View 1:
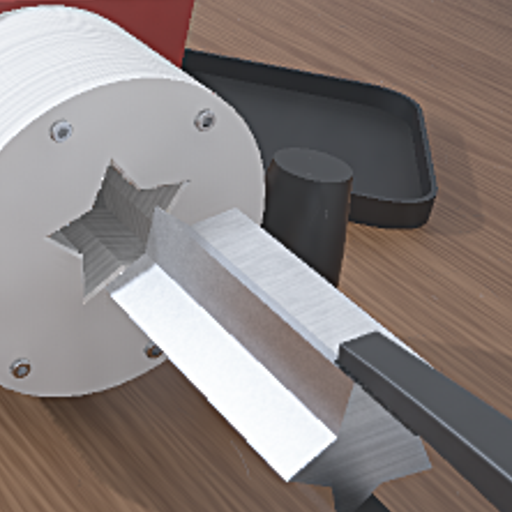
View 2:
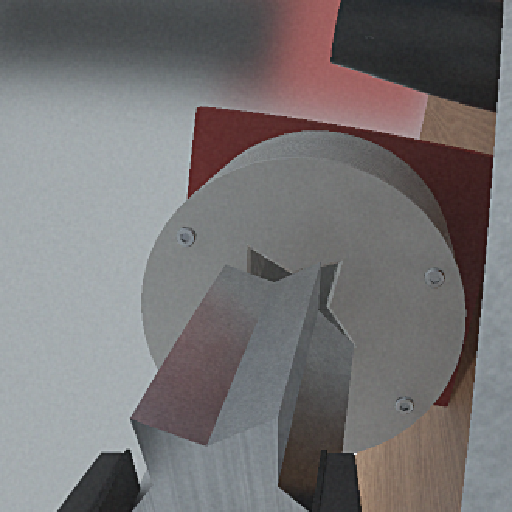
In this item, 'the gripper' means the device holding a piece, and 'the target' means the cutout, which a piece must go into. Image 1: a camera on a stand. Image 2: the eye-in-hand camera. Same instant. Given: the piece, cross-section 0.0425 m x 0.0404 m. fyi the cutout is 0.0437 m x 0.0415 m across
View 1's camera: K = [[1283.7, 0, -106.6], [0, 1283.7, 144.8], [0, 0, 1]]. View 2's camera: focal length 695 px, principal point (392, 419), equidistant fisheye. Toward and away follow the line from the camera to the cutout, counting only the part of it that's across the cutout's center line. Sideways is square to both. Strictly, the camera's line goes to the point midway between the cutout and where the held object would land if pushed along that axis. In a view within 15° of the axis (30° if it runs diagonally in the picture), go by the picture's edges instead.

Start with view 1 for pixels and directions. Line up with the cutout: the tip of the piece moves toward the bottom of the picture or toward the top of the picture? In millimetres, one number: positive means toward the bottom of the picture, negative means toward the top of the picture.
3.8

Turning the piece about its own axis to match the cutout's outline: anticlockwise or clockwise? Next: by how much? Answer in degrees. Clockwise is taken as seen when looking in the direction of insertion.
11 deg clockwise

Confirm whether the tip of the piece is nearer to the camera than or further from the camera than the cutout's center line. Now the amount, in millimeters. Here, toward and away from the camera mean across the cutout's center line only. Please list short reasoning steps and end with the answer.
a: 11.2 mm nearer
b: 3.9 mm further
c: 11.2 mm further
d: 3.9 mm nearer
View 1: leading end at (176, 265), cutout at (120, 231)
View 2: leading end at (277, 323), cutout at (286, 312)
Let g be the gap along the axis, d the offset away from view 1's camera, and s the offset downward in view 1
s ≈ -3.8 mm
In view 1 it looks 17.2 mm out along the axis: 0.69 g + 0.73 d + 0.01 s = 17.2
In view 2 it looks 3.7 mm out along the axis: 0.41 g - 0.78 d + 0.47 s = 3.7
Solving: g = 20.8 mm, d = 3.9 mm
Final answer: b

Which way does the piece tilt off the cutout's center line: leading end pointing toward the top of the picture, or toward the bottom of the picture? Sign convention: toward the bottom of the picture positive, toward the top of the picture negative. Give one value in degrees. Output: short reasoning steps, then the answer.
Leading end at (176, 265)
50 mm back along its center line: (289, 371)
If it were straight, that would be at (289, 371)
The difference has a component of 0.0 px toward the top of the picture
At about 4.19 px/mm, that's 0.0 / 4.19 = 0.0 mm
Its rear end leans asin(0.0 / 50) = 0° that way
Final answer: 0

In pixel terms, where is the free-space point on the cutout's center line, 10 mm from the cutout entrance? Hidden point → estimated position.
(138, 248)

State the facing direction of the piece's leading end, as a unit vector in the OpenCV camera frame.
[-0.36, -0.43, 0.83]

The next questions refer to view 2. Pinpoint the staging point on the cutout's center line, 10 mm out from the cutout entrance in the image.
(281, 325)

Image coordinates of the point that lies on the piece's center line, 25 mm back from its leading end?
(263, 364)

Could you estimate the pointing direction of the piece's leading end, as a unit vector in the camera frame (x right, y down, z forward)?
[0.00, -0.53, 0.85]

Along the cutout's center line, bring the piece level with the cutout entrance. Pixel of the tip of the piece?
(287, 296)

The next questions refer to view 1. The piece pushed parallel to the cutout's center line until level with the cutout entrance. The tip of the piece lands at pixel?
(137, 228)
